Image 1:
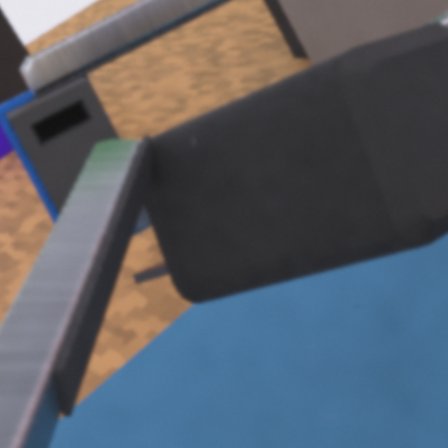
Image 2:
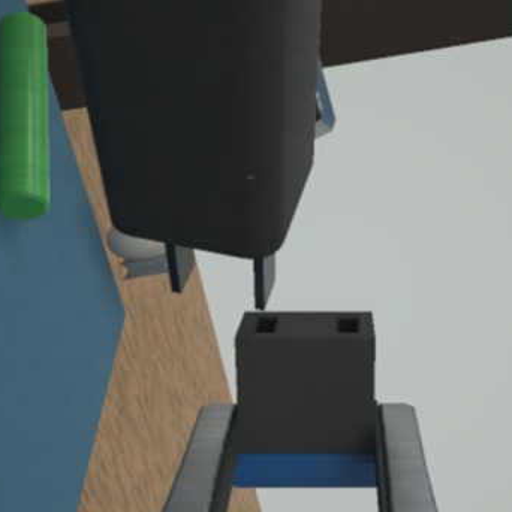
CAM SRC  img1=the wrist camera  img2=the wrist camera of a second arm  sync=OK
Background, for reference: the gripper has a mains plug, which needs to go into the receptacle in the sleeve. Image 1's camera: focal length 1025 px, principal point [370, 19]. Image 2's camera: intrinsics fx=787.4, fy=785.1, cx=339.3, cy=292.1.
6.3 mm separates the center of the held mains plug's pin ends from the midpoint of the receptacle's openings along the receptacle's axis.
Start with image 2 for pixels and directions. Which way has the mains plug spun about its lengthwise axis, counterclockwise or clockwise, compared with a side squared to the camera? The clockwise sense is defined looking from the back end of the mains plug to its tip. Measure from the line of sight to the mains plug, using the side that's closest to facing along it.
Clockwise
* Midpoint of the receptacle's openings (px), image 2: [306, 323]
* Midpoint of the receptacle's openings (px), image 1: [81, 159]
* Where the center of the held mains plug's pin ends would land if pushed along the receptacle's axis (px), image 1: [129, 224]

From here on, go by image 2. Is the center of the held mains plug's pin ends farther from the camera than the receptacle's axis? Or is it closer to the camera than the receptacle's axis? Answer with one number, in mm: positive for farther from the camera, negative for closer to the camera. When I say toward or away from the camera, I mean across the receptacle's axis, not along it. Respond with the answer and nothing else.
-1
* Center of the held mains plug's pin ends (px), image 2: [224, 287]
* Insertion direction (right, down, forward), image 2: [0.00, 0.96, 0.28]

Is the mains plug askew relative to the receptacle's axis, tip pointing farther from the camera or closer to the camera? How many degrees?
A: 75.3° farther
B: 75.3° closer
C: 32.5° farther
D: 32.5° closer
C

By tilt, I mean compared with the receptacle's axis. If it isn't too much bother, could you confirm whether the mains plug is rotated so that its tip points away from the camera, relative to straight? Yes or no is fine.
Yes
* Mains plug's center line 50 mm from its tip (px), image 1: [380, 145]

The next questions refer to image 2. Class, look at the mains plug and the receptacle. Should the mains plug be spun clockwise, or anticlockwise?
anticlockwise
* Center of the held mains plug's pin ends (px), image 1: [134, 231]

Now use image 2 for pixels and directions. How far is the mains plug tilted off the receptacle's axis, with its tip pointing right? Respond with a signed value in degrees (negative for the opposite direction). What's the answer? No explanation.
-0.5

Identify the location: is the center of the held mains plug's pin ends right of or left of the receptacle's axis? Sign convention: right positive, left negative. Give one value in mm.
-12

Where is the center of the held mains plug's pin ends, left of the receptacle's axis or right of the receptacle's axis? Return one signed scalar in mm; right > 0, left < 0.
-12

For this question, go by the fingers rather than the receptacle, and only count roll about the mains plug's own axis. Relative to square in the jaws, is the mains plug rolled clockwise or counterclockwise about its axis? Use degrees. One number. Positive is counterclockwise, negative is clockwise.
29.6
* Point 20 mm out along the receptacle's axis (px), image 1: [94, 173]
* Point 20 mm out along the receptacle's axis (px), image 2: [305, 195]
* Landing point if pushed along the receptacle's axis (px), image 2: [226, 327]
